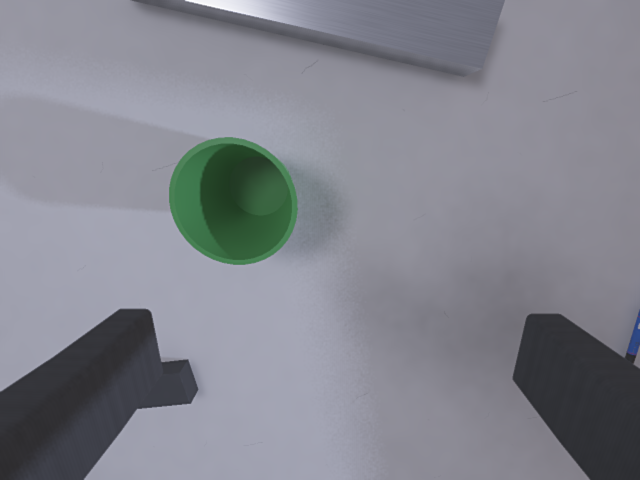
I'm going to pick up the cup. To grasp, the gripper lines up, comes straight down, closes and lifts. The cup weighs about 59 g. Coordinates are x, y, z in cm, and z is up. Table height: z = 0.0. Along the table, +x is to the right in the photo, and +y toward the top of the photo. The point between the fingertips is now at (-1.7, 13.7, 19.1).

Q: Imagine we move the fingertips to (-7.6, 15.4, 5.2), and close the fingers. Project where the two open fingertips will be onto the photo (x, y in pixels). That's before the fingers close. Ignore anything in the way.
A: (173, 195) and (321, 195)

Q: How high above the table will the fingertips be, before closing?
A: 5.2 cm

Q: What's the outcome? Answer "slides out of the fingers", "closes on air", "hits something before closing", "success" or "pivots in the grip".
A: success
